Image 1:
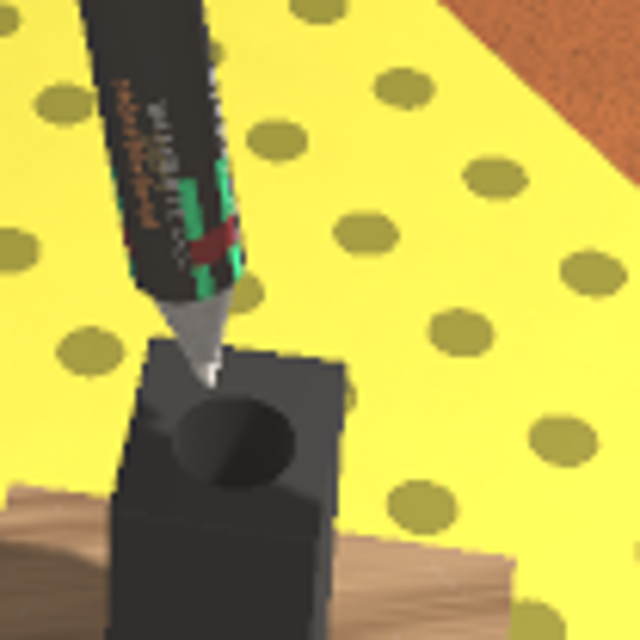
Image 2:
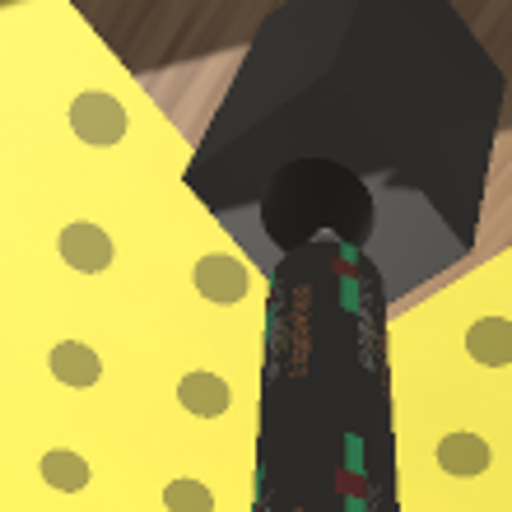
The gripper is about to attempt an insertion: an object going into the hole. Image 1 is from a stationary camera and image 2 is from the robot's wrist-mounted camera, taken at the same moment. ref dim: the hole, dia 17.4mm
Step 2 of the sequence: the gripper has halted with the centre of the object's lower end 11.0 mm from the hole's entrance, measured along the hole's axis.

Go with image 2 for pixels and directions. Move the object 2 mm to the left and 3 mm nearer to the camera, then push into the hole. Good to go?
No. That move goes the wrong way. Swing the object's rear end 7° to the left and 7° further from the camera, pivoting on its leading end. Move the object 2 mm to the left and 3 mm further from the camera. Then push it straight in.
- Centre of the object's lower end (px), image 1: (208, 382)
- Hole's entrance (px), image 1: (234, 441)
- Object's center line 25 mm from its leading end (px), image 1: (183, 242)
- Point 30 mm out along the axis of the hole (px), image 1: (241, 287)
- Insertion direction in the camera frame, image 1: [0.01, 0.79, 0.61]
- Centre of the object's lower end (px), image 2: (325, 232)
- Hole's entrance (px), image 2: (317, 212)
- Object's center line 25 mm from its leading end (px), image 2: (325, 307)
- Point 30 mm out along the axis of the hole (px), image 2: (281, 310)
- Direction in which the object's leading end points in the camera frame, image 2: [0.00, -0.55, 0.84]
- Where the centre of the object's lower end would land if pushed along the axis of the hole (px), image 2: (337, 198)
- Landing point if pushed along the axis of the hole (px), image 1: (206, 437)
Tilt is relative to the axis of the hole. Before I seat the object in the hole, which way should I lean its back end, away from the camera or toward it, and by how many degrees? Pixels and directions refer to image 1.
Toward the camera, by 4 degrees.
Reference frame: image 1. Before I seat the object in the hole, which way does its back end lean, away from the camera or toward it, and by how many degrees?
Away from the camera, by 4 degrees.
